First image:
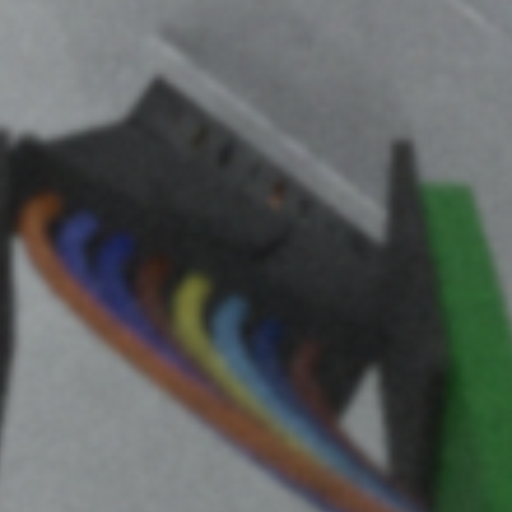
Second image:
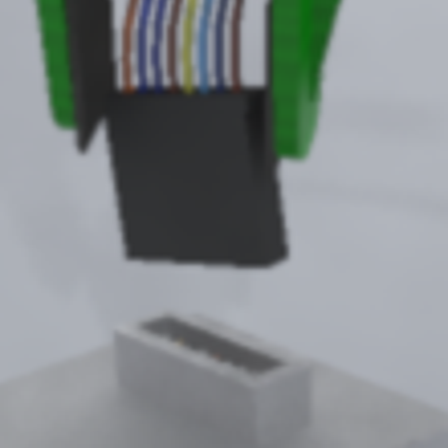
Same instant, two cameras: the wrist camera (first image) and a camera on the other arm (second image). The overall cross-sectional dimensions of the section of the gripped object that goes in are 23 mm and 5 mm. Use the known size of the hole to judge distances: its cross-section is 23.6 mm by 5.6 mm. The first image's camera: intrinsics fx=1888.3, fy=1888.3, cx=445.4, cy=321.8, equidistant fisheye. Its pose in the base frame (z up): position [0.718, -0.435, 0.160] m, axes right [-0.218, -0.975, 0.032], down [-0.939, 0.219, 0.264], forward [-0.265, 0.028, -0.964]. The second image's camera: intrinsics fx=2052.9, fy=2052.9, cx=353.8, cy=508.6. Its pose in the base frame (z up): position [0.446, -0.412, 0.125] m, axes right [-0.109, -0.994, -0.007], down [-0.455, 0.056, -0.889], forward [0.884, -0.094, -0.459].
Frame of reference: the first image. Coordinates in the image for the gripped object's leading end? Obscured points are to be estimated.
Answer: (249, 231)
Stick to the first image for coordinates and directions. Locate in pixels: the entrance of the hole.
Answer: (260, 197)
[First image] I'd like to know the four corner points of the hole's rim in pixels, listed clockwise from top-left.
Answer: (157, 72), (407, 264), (361, 320), (113, 131)
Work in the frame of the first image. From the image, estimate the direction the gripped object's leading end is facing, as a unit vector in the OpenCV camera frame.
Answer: [0.09, -0.17, 0.98]
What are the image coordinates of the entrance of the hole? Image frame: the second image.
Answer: (210, 344)
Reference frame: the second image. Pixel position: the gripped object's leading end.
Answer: (206, 260)
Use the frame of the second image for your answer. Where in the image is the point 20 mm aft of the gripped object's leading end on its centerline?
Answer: (183, 102)
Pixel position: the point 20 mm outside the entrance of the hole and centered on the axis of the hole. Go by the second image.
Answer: (204, 196)
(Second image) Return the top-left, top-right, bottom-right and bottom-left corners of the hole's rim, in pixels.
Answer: (135, 326), (167, 314), (288, 363), (256, 376)
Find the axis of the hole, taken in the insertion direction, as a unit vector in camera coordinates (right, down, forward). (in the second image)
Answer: [0.01, 0.89, 0.46]
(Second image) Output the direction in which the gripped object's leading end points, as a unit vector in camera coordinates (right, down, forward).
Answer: [0.11, 0.93, 0.35]
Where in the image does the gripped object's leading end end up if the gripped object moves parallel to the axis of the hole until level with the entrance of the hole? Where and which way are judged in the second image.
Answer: (209, 344)
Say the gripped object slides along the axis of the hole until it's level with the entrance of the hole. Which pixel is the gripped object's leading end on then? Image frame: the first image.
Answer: (260, 198)
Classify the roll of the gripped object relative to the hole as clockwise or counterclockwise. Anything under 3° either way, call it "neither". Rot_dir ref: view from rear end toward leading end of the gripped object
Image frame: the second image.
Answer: Counterclockwise
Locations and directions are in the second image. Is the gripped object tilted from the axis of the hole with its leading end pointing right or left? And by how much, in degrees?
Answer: Right, 6°
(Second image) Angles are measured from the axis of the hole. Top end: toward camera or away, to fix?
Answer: toward
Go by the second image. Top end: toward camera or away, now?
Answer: away
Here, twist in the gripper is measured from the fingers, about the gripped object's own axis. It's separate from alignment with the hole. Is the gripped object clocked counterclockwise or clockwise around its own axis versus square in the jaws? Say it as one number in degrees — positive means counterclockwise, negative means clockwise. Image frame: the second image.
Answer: -26
